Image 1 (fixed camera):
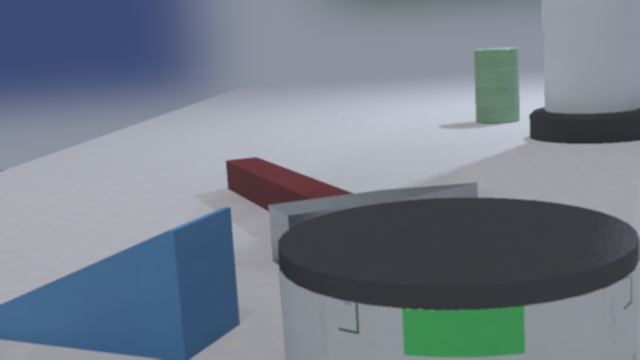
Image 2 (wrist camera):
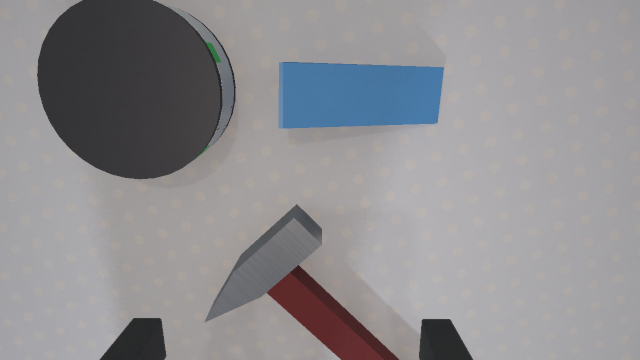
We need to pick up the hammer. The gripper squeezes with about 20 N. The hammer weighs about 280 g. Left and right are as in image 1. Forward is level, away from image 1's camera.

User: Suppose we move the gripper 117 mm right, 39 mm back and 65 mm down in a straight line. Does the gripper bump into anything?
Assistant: No.
